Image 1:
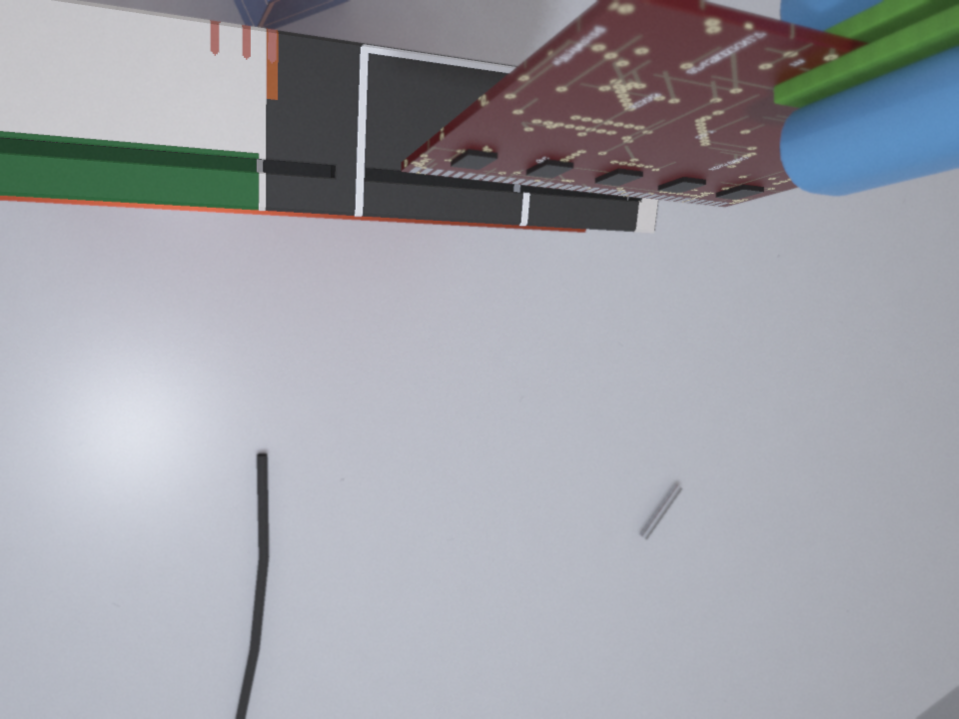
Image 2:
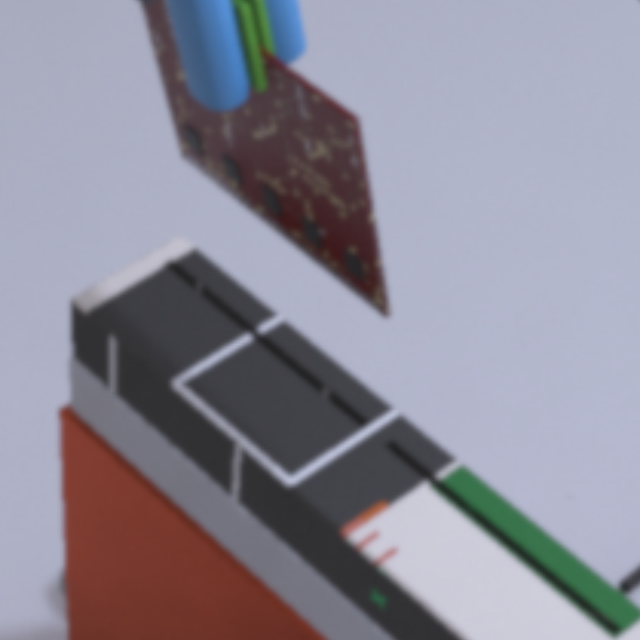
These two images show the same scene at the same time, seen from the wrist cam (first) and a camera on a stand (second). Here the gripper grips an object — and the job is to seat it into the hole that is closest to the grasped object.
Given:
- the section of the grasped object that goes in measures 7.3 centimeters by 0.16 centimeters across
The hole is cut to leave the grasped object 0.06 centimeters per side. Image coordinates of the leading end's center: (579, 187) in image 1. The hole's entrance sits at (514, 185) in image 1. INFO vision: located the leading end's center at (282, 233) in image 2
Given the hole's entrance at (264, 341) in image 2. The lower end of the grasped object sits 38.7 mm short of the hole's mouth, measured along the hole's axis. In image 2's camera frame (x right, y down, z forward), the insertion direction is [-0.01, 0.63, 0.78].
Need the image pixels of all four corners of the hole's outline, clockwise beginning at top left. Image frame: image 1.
(367, 167), (640, 190), (639, 201), (367, 180)
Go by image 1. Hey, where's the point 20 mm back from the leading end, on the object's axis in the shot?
(642, 161)
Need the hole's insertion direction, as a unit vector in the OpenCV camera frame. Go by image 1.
[-0.37, -0.23, 0.90]
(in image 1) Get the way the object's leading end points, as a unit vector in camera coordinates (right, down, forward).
[-0.40, 0.00, 0.91]
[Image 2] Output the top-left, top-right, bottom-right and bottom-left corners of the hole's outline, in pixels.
(165, 264), (173, 260), (370, 422), (362, 427)
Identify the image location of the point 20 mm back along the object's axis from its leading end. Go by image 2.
(270, 178)
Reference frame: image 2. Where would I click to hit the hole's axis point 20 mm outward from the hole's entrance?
(268, 283)
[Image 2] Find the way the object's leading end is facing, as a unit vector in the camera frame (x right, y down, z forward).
[0.19, 0.52, 0.84]
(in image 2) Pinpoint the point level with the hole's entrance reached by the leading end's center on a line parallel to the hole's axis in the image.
(274, 348)
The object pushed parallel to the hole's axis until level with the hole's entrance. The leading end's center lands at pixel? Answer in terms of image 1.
(501, 184)
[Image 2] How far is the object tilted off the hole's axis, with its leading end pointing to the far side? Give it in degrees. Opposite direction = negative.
8
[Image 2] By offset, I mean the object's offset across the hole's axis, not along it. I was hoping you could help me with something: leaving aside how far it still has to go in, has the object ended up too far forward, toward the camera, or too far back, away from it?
forward
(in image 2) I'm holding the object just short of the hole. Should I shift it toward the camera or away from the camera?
I should shift it away from the camera.
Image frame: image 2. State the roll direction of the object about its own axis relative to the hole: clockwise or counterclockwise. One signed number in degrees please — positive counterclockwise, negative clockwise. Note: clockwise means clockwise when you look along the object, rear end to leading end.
-1
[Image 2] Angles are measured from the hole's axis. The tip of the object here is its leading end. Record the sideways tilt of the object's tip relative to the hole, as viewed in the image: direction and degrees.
Right, 11°
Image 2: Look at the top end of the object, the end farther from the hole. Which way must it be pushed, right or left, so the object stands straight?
Right
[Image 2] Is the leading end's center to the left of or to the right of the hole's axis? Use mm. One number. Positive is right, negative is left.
2.5
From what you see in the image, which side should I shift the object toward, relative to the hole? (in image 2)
The left
